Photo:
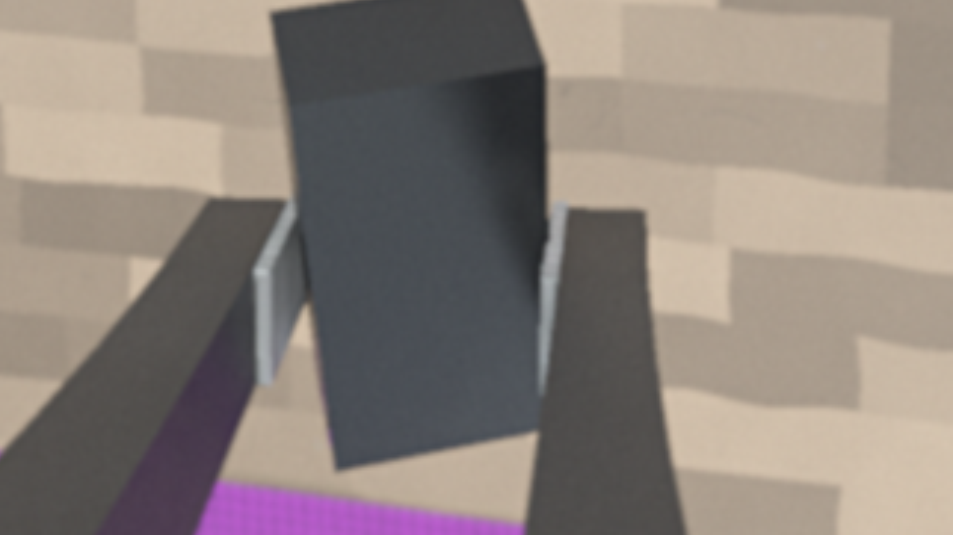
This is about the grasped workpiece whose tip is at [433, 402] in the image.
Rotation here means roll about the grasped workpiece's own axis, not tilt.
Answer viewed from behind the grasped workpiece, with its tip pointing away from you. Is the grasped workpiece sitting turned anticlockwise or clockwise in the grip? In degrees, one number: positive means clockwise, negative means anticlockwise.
-15.9
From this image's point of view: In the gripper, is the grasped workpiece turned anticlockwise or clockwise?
anticlockwise
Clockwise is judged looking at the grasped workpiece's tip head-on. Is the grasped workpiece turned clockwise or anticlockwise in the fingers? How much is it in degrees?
15.9 degrees clockwise
